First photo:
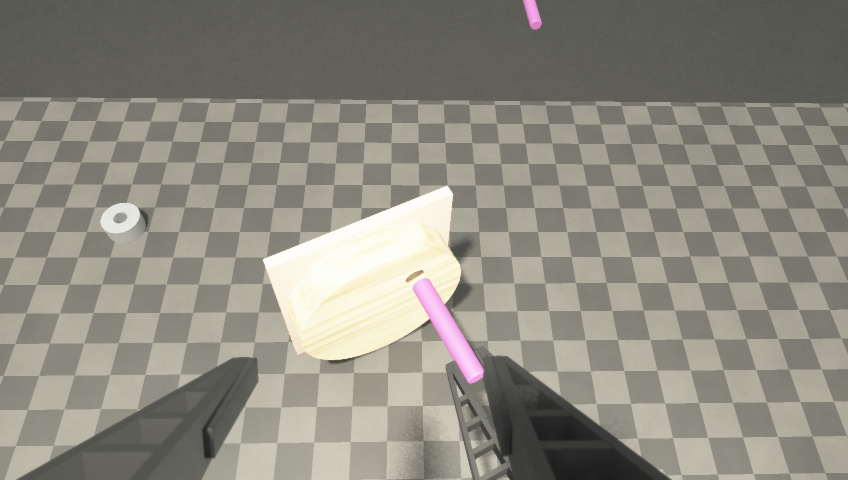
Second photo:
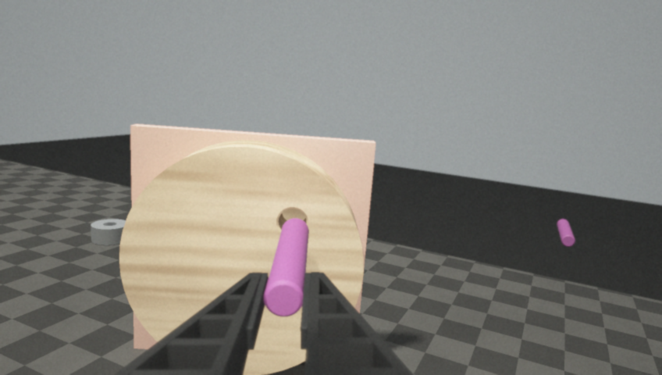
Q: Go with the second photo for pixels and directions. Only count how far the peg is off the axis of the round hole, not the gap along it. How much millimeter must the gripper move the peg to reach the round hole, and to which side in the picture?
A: 1.7 mm to the left
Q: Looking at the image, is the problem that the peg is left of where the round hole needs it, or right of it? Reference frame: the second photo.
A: It's right of it.
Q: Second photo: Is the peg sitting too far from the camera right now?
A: Yes
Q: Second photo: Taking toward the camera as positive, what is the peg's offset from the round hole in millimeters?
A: -2.1 mm
